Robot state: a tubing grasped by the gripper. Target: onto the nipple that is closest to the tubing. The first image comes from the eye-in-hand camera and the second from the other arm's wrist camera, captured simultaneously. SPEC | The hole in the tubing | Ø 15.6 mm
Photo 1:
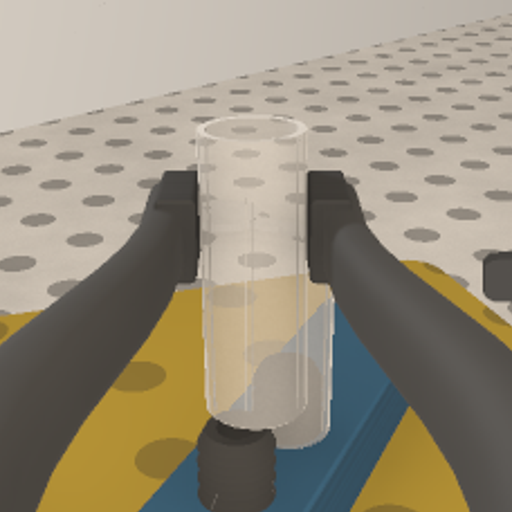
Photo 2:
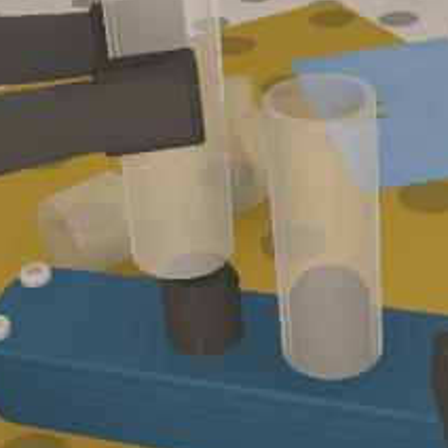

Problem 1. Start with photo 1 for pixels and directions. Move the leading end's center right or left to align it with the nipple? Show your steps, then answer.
Leading end at (256, 403), nipple at (236, 427)
Gap along the axis ≈ 6.7 mm
Pushed straight on, it lands at (256, 434)
Its miss has a component of 19.9 px right
Scale that way ≈ 5.37 px/mm
Offset = 19.9 / 5.37 = 3.7 mm
Answer: Left
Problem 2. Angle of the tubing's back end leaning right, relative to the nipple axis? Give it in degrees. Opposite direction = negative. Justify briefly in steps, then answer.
Leading end at (256, 403)
50 mm back along its center line: (251, 137)
If it were straight, that would be at (256, 139)
The difference has a component of 4.8 px left
At about 6.09 px/mm, that's 4.8 / 6.09 = 0.8 mm
Its back end leans asin(0.8 / 50) = 1° that way, so its leading end points right
Answer: -1
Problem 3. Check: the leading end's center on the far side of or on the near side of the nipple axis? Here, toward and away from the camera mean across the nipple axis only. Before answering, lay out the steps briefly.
Photo 1: leading end at (256, 403), nipple at (236, 427)
Photo 2: leading end at (183, 251), nipple at (197, 268)
Let g be the gap along the axis, d the offset away from photo 1's camera, and s the offset to the right in photo 1
s ≈ 3.7 mm
In photo 1 it looks 4.2 mm out along the axis: 0.83 g + 0.56 d - 0.01 s = 4.2
In photo 2 it looks -2.2 mm across the axis (right is positive): 1.0 d + 0.04 s = -2.2
Solving: g = 6.7 mm, d = -2.3 mm
Answer: Near side
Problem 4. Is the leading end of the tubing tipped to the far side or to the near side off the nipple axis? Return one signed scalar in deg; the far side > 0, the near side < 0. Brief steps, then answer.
If it were straight, the tubing would be seen about 58° from end-on
It's seen about 59° from end-on
Its back end leans 59 - 58 = 1° to the far side, so its leading end points to the near side
Answer: -1
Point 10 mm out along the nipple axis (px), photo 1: (235, 380)
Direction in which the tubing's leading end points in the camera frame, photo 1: [0.02, 0.94, 0.33]
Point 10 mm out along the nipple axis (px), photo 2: (191, 223)
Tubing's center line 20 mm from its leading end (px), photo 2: (174, 153)
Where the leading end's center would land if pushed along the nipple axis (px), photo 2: (187, 281)
